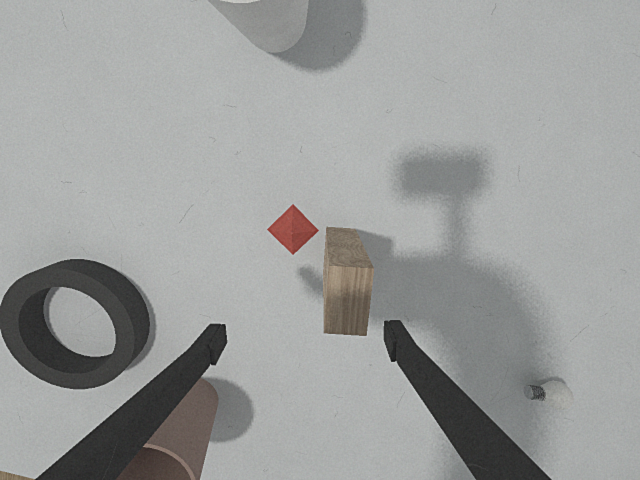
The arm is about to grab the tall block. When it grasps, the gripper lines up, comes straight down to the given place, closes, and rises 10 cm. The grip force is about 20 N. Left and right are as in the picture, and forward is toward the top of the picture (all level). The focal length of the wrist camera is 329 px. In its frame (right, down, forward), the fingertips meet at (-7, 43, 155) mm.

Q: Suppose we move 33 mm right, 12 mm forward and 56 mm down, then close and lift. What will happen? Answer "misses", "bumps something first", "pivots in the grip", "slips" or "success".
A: success

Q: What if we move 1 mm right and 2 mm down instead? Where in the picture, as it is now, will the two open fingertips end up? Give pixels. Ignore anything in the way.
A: (230, 331) and (385, 328)

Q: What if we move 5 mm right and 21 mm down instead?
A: (246, 313) and (385, 310)

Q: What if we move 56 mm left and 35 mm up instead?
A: (50, 380) and (248, 376)

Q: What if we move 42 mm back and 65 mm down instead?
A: (257, 339) and (363, 337)

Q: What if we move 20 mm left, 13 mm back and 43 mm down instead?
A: (214, 315) and (336, 312)

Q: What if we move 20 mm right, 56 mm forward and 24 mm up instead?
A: (251, 228) and (458, 223)

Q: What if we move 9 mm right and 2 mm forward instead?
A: (245, 329) and (402, 326)

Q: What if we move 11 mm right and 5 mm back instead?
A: (250, 342) and (405, 339)
